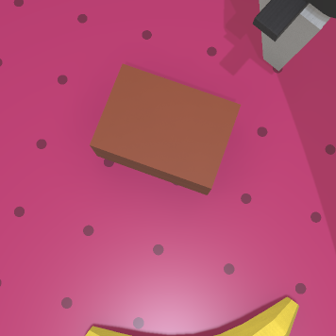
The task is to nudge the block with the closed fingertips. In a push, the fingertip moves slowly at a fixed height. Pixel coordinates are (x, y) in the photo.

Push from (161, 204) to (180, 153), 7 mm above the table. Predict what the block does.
It slides, and turns counterclockwise by about 20° (seen from above).
